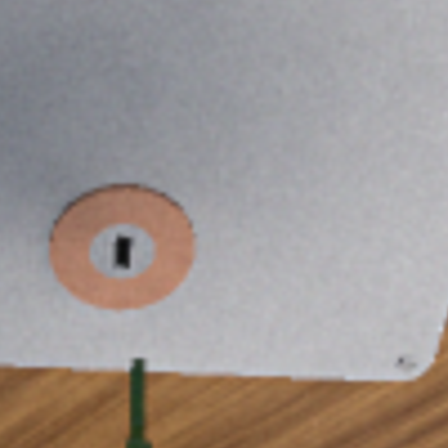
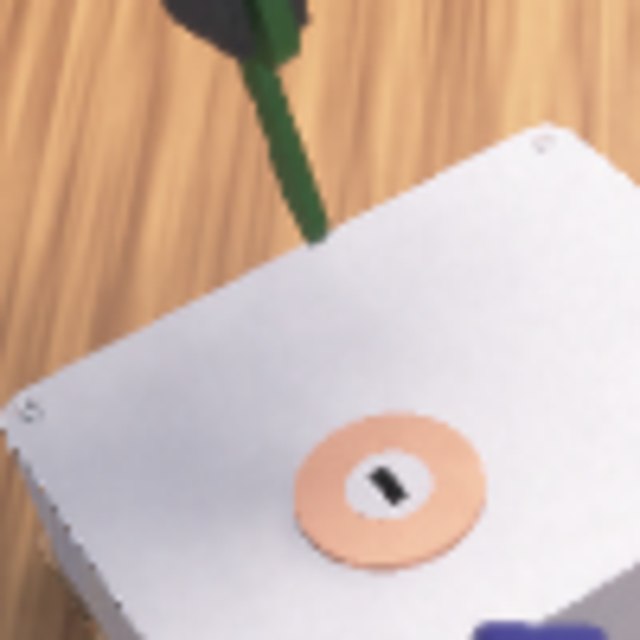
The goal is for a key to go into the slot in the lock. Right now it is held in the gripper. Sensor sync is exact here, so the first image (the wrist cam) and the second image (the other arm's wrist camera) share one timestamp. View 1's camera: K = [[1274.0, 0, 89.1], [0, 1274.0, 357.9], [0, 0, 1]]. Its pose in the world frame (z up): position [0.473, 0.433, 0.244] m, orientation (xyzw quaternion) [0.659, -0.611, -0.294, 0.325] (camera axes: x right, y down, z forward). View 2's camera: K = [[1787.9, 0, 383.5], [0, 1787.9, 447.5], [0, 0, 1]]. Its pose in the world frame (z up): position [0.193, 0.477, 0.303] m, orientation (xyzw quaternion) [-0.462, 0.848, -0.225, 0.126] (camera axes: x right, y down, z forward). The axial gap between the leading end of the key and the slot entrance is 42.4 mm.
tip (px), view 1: (138, 363)
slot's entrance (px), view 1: (122, 251)
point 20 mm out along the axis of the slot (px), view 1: (127, 315)
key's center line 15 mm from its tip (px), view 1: (137, 420)
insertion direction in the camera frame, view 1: [-0.03, -0.63, 0.78]
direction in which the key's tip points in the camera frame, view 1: [0.04, -0.57, 0.82]
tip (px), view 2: (315, 239)
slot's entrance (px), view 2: (388, 485)
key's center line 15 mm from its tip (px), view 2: (284, 148)
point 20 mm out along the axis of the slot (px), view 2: (369, 391)
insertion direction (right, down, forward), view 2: [0.13, 0.65, 0.75]
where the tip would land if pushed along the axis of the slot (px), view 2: (361, 454)
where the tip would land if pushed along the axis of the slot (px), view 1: (125, 219)
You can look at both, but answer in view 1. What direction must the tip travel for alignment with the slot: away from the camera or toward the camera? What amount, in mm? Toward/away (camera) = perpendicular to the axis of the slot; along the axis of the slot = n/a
7.3 mm away
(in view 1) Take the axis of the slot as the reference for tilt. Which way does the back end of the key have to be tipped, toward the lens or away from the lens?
Away from the lens
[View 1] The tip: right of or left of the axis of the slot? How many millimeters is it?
1.1 mm right
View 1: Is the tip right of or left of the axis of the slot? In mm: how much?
1.1 mm right
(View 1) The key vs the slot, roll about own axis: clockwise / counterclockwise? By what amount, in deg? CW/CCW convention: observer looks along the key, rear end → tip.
Hard to tell from this view: somewhere between 8 degrees clockwise and 29 degrees counterclockwise. A closer look or another angle would help.
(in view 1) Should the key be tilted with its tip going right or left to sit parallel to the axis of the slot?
left
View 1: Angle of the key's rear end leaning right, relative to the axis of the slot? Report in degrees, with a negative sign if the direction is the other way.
-4
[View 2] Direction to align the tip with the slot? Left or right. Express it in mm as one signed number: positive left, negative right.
-3.0
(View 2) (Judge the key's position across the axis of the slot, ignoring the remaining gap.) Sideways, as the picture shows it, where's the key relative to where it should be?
Too far left
